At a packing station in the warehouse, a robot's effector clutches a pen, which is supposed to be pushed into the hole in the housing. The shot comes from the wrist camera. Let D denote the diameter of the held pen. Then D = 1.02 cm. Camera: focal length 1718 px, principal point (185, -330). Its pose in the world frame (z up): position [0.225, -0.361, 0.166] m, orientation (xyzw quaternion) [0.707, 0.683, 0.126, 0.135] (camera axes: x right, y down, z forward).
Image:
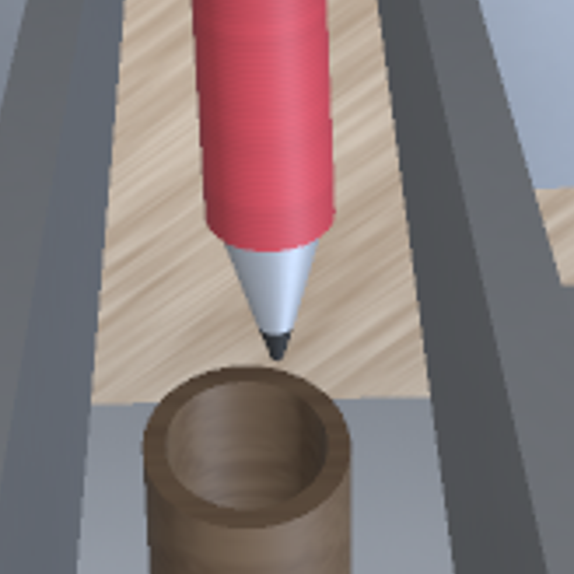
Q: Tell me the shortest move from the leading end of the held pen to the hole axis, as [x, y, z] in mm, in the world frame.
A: [0.0, -2.7, 3.2]
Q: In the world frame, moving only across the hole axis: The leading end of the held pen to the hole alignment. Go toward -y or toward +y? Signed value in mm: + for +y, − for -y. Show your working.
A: Move to the right ≈ -2.6 mm, along [0.00, 1.00, 0.02]
Move further from the camera ≈ -3.2 mm, along [0.00, 0.02, -1.00]
y: -2.6 × 1.0 + -3.2 × 0.02 = -2.7 mm
Answer: -2.7
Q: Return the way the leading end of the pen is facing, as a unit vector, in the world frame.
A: [1.00, 0.02, 0.09]
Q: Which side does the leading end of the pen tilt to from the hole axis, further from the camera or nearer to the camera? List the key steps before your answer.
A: If it were straight, the pen would be seen about 47° from end-on
It's seen about 52° from end-on
Its tail end leans 52 - 47 = 5° further from the camera, so its leading end points nearer to the camera
Answer: Nearer
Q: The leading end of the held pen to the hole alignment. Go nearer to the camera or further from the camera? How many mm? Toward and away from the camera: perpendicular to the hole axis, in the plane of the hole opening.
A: 3.2 mm nearer
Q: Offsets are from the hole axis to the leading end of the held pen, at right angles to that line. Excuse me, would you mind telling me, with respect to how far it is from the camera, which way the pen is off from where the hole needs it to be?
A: Too far from the camera
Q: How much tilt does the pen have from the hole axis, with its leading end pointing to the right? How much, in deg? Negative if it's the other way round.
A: +1
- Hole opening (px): (246, 442)
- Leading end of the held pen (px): (277, 357)
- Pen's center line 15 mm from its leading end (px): (268, 194)
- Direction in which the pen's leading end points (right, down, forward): [0.06, 0.96, 0.28]
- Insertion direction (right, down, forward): [0.03, 0.93, 0.36]
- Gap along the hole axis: 5.7 mm
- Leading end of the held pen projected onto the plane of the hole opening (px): (278, 411)
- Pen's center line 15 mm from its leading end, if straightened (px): (274, 204)
